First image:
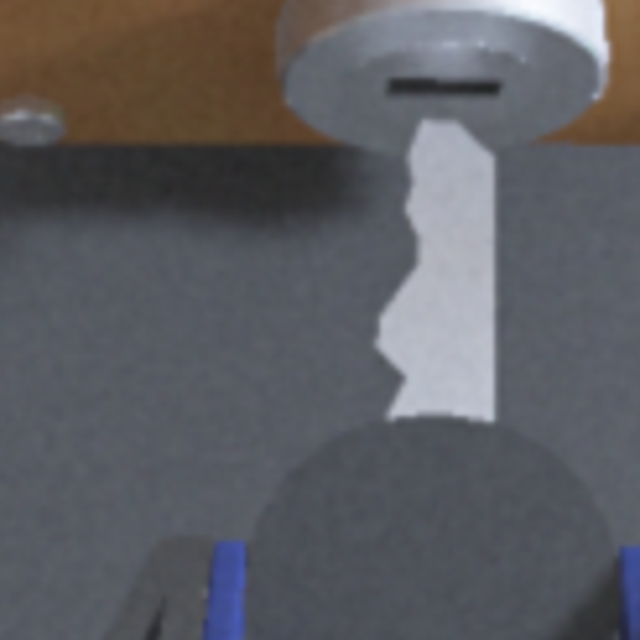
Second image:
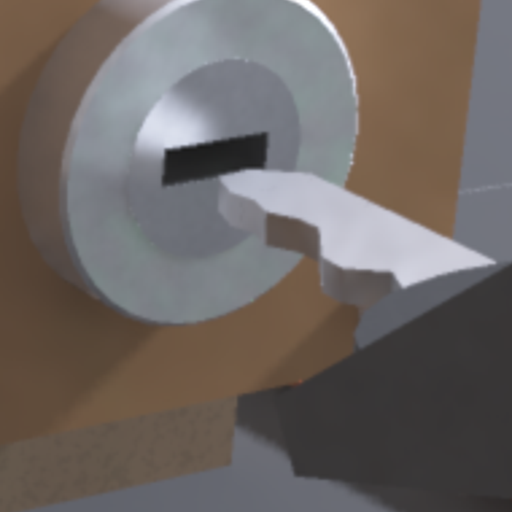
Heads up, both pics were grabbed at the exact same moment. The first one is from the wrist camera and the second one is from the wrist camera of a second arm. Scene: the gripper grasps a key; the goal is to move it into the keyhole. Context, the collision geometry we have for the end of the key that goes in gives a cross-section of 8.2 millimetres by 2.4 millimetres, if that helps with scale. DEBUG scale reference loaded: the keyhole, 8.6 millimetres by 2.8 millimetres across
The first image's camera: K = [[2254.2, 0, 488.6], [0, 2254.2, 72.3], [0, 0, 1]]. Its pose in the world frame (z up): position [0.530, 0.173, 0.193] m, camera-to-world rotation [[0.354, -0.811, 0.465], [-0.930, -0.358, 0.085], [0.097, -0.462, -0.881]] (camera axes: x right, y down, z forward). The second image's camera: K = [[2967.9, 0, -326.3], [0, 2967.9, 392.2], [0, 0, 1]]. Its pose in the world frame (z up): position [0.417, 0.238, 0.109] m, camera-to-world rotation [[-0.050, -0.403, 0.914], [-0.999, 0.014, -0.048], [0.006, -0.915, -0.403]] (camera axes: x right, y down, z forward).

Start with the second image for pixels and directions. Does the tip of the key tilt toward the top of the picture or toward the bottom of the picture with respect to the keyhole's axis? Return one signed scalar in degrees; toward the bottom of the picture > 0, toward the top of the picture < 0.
0.4

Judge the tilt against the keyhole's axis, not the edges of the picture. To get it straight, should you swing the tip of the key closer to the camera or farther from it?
closer

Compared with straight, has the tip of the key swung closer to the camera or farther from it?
farther

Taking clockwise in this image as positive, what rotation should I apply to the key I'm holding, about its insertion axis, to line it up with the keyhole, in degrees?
+4.0°

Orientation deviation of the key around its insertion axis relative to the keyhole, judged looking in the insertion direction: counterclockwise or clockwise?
counterclockwise

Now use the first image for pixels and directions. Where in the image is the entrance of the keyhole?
[443, 87]

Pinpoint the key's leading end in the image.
[438, 128]

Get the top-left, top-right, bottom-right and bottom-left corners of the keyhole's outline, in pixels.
[387, 78], [502, 79], [499, 96], [385, 95]

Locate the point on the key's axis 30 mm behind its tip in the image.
[433, 513]

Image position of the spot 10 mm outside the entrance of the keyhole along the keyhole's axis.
[448, 208]

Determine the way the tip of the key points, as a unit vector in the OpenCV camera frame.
[0.00, -0.87, 0.50]

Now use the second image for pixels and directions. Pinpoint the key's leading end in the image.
[233, 189]

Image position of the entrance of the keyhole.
[215, 159]

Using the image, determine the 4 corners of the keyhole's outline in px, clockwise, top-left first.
[163, 148], [268, 131], [264, 169], [160, 187]

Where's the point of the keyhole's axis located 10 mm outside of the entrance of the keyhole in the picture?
[305, 205]

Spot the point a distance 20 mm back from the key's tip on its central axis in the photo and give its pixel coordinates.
[414, 280]

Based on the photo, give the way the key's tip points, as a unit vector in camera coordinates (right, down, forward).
[-0.40, -0.34, 0.85]

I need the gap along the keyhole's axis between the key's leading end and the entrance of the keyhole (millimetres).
3 mm

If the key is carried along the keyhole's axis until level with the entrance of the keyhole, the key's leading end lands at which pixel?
[208, 176]

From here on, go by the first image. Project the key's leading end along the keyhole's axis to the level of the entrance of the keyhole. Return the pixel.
[436, 94]

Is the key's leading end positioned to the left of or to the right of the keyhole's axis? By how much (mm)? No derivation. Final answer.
Left, 1 mm
